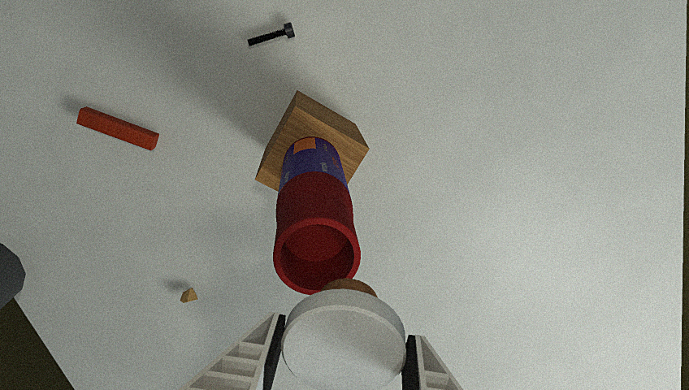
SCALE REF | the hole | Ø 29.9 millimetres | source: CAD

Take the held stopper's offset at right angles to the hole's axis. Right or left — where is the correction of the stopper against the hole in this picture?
Left

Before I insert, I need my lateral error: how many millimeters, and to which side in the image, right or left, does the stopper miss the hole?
10.0 mm, right

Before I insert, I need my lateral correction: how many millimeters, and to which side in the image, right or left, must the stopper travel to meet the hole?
10.0 mm, left

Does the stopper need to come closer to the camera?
Yes.

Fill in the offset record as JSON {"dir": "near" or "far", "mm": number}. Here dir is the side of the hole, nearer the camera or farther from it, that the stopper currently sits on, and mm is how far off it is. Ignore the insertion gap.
{"dir": "far", "mm": 11.8}

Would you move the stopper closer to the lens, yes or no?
Yes

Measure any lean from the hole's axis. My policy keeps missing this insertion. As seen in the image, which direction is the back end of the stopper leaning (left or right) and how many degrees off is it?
Left, 10 degrees

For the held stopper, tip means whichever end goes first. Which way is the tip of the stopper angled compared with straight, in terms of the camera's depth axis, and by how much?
Toward the camera, 7°

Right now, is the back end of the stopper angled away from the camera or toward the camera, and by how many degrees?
Away from the camera, 7 degrees

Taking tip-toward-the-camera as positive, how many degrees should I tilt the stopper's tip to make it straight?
-7 degrees
